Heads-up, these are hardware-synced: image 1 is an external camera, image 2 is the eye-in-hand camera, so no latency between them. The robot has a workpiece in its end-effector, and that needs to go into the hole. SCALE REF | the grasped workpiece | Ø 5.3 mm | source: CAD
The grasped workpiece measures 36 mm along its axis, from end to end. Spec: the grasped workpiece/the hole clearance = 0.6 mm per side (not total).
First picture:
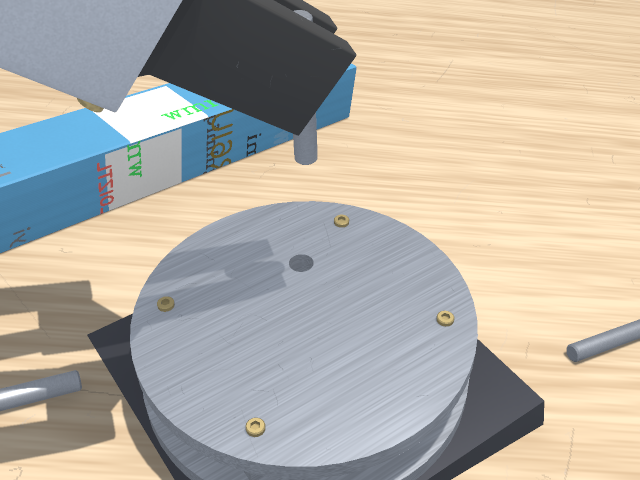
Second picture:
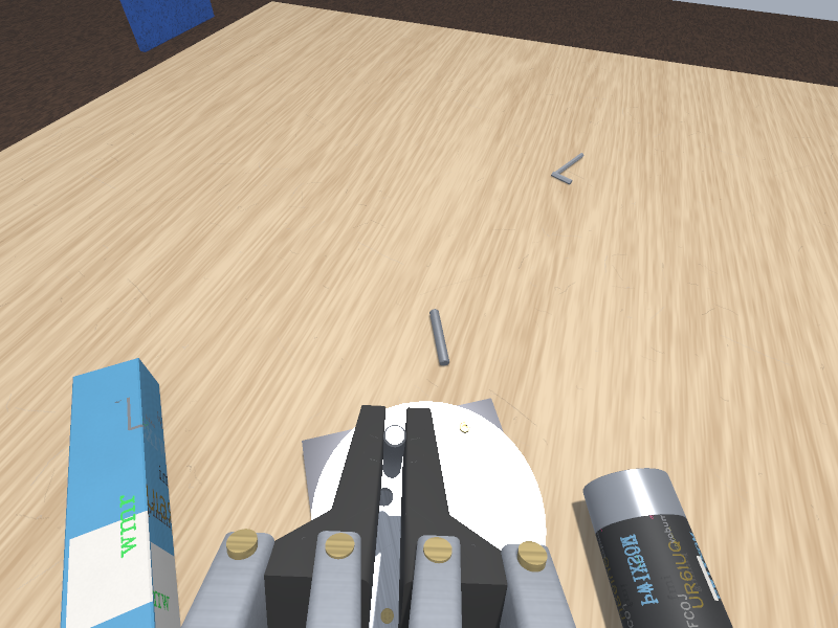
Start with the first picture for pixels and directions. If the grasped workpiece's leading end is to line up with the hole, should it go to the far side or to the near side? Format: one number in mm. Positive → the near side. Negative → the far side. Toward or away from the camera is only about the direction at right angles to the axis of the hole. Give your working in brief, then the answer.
Leading end at (306, 159), hole at (301, 263)
Gap along the axis ≈ 34.9 mm
Pushed straight in, it lands at (309, 266)
Its miss has a component of 4.2 px to the near side
Scale that way ≈ 2.73 px/mm
Offset = 4.2 / 2.73 = 1.5 mm
=> -1.5

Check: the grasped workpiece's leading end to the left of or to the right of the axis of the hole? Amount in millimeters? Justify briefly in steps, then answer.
Leading end at (306, 159), hole at (301, 263)
Gap along the axis ≈ 34.9 mm
Pushed straight in, it lands at (309, 266)
Its miss has a component of 7.9 px right
Scale that way ≈ 3.85 px/mm
Offset = 7.9 / 3.85 = 2.1 mm
=> 2.1 mm right

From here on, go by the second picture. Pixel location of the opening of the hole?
(384, 496)

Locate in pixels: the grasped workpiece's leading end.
(391, 469)

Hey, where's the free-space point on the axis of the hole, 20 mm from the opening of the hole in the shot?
(384, 485)

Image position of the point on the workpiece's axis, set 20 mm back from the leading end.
(393, 452)

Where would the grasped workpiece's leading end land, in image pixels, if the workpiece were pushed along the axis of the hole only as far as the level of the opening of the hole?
(390, 492)
